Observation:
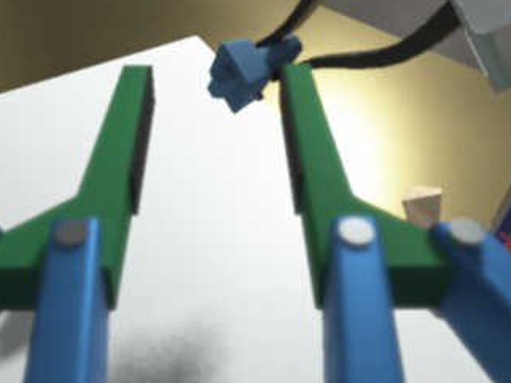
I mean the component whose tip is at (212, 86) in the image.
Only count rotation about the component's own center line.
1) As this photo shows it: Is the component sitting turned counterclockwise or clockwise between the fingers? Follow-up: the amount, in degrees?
counterclockwise, 14 degrees
